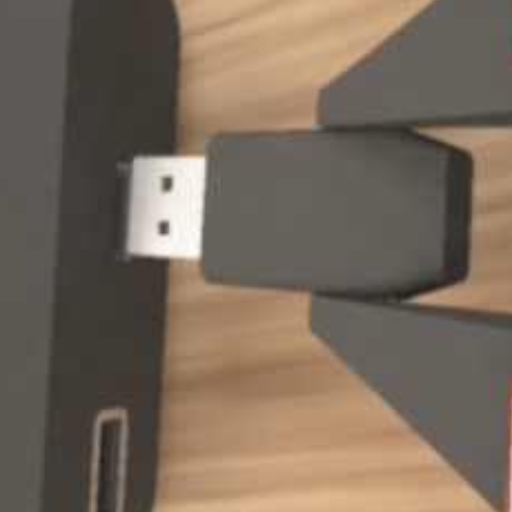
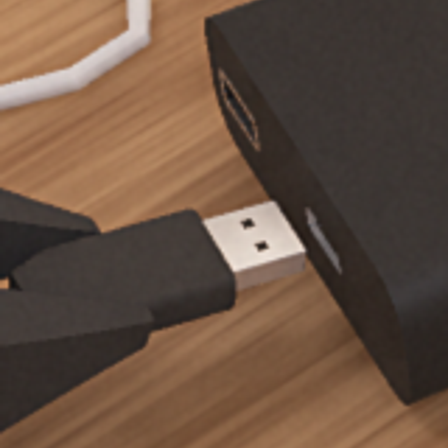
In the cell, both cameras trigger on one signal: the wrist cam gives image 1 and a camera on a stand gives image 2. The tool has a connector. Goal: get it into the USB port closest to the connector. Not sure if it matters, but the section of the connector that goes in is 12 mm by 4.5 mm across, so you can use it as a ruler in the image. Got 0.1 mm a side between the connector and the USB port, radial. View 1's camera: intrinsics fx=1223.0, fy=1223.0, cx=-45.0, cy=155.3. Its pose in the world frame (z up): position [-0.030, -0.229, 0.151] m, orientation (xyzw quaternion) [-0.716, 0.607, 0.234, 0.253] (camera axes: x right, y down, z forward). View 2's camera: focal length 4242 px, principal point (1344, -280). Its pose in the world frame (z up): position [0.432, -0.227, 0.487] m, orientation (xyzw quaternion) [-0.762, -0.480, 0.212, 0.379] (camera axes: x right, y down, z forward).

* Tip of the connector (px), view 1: (141, 206)
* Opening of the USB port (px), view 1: (123, 211)
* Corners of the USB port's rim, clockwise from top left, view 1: (116, 163), (135, 166), (130, 259), (110, 258)
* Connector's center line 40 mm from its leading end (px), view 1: (450, 214)
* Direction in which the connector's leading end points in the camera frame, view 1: [-0.66, 0.01, 0.75]
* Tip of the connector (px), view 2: (289, 235)
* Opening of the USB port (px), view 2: (322, 239)
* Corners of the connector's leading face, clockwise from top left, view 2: (274, 199), (306, 250), (305, 271), (273, 221)
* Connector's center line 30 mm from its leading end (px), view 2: (97, 290)
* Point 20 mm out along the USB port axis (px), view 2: (197, 288)
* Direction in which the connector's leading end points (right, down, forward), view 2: [0.81, -0.21, 0.55]
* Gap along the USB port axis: 5 mm
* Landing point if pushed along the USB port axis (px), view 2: (321, 222)
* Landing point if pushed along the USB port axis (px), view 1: (106, 205)

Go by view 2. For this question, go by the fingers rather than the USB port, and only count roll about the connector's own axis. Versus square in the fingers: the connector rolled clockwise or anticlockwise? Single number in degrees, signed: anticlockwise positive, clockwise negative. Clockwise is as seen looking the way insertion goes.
-3.8

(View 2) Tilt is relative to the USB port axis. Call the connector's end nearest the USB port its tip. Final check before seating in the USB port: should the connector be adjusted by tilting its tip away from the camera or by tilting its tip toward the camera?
It should be adjusted by tilting its tip 6.9° toward the camera.

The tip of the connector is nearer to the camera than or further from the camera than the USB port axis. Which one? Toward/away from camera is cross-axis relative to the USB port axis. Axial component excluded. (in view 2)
Nearer

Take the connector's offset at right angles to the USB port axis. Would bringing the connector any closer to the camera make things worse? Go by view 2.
Yes

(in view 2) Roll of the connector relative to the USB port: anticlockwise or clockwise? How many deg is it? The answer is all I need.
Clockwise, 2.5°

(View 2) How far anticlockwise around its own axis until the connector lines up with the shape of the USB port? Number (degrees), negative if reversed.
2.5

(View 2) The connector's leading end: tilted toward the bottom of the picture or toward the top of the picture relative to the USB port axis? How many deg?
Down, 5.4°

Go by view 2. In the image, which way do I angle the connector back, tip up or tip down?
Tip up

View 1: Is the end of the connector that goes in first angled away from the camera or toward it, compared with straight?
away
